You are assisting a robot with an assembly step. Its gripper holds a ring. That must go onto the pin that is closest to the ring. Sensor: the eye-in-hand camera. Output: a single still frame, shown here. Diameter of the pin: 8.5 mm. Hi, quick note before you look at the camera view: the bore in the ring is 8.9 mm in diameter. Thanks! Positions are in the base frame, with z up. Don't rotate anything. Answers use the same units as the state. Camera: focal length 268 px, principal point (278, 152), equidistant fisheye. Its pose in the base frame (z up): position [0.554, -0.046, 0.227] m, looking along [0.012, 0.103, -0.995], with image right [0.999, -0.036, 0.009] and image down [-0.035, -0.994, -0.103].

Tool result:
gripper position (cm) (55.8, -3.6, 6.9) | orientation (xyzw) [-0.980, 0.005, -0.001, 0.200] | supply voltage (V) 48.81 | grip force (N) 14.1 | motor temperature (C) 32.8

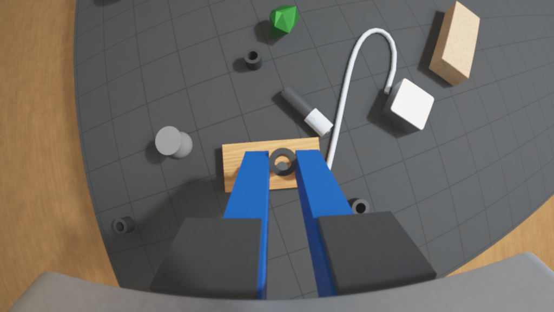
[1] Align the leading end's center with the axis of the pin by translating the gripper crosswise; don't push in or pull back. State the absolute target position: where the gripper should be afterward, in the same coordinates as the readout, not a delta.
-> (55.9, -3.7, 6.9)
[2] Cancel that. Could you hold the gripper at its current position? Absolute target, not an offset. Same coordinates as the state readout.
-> (55.8, -3.6, 6.9)
